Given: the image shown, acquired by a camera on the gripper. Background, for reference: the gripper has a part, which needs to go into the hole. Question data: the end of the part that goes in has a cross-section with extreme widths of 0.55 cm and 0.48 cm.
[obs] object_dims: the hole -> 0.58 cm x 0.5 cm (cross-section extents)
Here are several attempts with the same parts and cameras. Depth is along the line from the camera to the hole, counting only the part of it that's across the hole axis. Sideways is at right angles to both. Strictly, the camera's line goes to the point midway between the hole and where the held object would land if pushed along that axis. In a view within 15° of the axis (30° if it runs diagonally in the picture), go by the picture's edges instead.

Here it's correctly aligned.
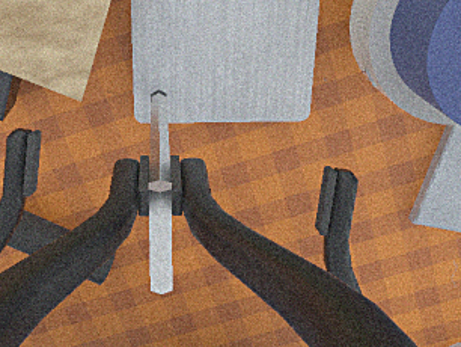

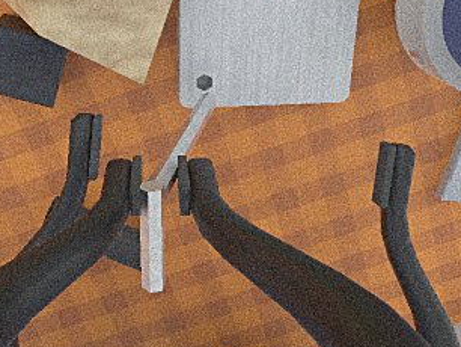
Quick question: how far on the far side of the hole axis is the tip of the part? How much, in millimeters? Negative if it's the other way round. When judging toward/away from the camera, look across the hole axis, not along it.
2.7
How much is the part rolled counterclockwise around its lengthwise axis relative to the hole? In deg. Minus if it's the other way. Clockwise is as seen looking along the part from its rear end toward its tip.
0
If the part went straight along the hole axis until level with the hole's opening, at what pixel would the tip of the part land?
(204, 91)
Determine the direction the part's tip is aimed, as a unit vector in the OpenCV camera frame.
[0.27, -0.36, 0.89]
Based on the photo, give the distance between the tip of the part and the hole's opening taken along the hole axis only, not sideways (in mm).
8.6 mm

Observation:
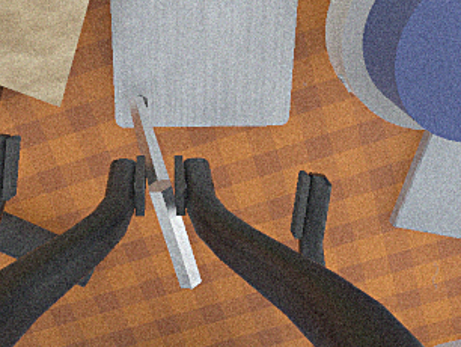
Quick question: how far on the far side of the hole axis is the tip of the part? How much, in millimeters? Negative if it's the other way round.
-1.5
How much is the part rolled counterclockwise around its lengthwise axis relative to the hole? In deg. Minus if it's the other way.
15
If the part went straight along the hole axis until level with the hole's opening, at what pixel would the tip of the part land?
(136, 98)
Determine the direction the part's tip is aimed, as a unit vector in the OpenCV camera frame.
[-0.13, -0.34, 0.93]
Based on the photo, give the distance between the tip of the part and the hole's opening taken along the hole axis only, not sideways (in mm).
4.6 mm

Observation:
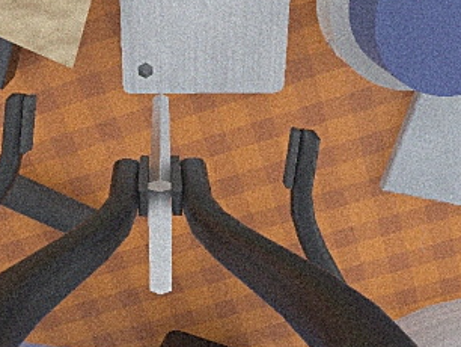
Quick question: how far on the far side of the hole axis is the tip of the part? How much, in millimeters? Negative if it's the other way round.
3.5
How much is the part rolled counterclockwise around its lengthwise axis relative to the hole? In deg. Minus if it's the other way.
0
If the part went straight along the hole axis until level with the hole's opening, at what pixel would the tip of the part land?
(161, 81)
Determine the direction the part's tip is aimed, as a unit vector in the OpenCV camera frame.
[0.01, -0.35, 0.94]
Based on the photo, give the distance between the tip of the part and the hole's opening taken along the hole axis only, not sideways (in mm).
22.1 mm

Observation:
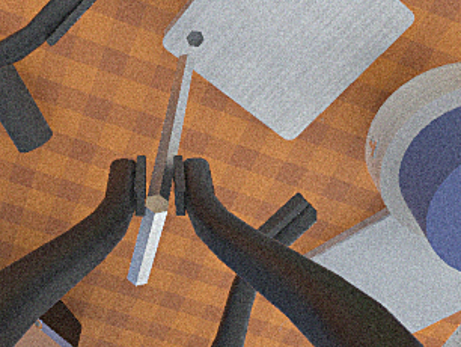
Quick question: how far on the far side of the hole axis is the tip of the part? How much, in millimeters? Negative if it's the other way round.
3.6
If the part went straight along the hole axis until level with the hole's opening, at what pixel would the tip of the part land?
(186, 49)
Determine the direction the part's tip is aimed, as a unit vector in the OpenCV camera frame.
[0.14, -0.60, 0.79]
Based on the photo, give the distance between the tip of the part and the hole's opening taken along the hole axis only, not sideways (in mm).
9.8 mm
